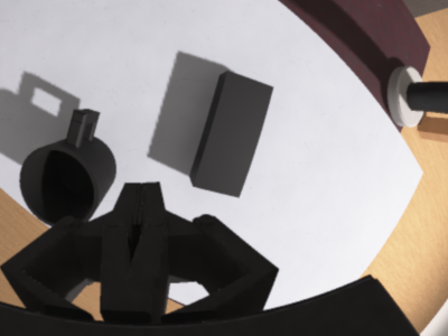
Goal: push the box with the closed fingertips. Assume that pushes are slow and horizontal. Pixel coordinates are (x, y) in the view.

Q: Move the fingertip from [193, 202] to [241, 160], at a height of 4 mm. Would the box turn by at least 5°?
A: Yes
